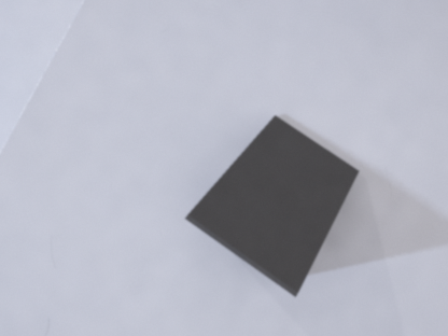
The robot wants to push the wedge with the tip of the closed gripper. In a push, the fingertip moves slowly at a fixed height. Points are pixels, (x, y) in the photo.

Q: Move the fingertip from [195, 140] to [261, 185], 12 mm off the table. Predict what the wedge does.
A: It slides, and turns clockwise by about 15° (seen from above).
